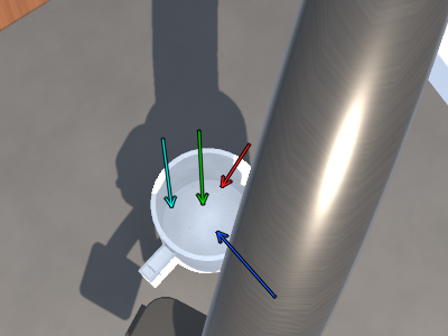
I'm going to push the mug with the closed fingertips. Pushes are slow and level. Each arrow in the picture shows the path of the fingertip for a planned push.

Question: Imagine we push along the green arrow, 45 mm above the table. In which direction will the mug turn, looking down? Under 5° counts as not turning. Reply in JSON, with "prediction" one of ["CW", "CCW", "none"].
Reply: {"prediction": "none"}
